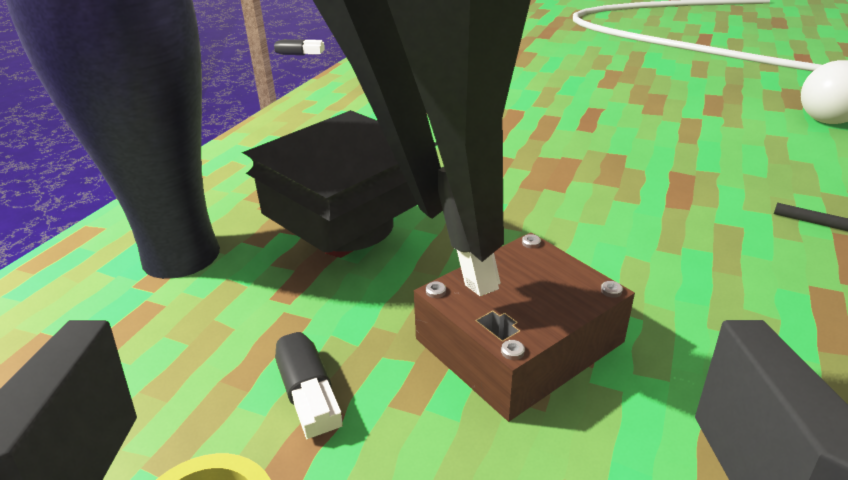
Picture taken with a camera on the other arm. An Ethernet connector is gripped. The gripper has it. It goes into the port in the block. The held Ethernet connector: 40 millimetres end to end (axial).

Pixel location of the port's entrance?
(497, 325)

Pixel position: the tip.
(482, 287)

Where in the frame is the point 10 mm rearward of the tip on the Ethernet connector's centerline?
(475, 258)

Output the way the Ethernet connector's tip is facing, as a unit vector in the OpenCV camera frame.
[0.24, 0.92, 0.30]

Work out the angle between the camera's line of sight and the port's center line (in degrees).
48°

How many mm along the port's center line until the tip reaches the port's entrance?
11 mm

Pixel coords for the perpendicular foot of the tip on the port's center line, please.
(498, 299)

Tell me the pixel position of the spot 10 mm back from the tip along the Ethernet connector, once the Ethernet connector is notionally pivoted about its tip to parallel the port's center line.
(482, 262)

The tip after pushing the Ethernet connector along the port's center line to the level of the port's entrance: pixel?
(481, 314)

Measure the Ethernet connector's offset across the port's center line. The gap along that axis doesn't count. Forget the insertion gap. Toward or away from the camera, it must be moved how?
Toward the camera

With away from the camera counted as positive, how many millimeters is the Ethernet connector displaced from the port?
5 mm

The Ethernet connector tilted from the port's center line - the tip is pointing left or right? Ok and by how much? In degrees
right, 14°

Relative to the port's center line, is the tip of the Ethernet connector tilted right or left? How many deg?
right, 14°

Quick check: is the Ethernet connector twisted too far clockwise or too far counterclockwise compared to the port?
clockwise

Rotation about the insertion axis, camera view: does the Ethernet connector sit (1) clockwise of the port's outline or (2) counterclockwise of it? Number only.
1

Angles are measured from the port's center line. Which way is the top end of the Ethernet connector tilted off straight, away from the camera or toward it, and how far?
Away from the camera, 14 degrees

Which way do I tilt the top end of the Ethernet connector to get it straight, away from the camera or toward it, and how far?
Toward the camera, 14 degrees

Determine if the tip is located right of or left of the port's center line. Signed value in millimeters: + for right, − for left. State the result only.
-5

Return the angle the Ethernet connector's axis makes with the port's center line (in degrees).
20°
